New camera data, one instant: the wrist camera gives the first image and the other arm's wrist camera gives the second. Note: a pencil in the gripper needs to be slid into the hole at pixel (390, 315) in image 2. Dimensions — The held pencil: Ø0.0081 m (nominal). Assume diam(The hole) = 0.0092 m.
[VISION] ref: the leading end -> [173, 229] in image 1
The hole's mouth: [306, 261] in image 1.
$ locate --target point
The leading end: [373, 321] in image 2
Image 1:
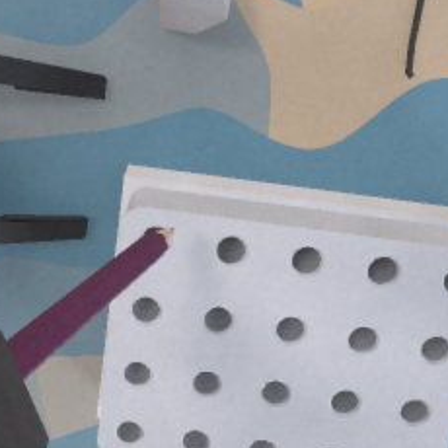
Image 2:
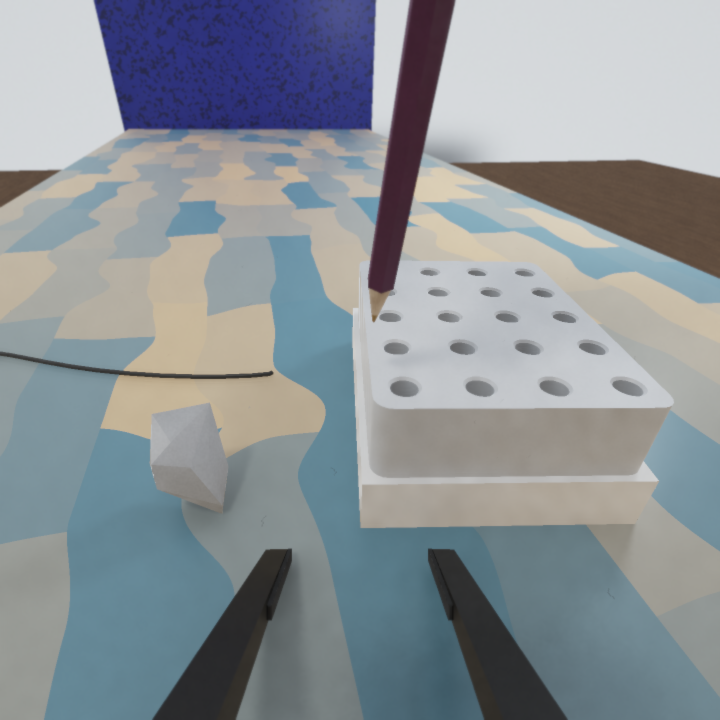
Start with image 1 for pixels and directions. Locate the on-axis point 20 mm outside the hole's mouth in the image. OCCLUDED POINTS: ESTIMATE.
[318, 282]

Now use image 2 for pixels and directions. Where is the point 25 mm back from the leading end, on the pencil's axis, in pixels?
[385, 254]

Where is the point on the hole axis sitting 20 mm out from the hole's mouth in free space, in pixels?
[393, 269]

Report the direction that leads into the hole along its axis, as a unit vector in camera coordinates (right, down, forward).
[-0.02, 0.84, 0.54]

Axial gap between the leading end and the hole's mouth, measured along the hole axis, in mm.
21.0 mm

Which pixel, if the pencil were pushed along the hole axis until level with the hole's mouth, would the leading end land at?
[371, 378]

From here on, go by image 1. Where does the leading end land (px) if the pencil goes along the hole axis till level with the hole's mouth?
[174, 211]

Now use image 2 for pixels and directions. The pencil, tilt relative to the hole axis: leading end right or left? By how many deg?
Left, 6°

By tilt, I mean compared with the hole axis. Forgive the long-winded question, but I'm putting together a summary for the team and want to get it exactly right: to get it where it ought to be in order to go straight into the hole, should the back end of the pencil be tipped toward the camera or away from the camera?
Away

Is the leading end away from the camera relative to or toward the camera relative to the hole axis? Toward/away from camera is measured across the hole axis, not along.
Toward

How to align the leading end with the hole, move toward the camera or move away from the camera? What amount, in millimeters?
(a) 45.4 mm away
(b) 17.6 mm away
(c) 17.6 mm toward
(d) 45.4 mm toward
a

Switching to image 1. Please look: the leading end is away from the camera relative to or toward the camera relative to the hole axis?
Toward

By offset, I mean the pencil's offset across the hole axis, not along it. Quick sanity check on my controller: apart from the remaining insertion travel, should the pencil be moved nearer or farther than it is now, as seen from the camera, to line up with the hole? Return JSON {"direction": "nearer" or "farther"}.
{"direction": "farther"}
